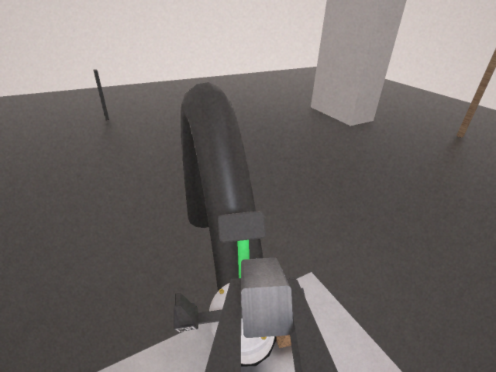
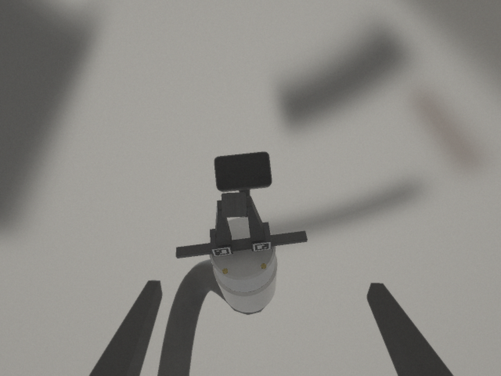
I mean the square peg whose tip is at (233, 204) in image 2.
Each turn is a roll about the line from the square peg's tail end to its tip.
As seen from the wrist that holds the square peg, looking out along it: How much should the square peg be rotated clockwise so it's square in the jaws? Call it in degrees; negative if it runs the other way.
4.3
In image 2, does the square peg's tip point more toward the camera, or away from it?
Toward
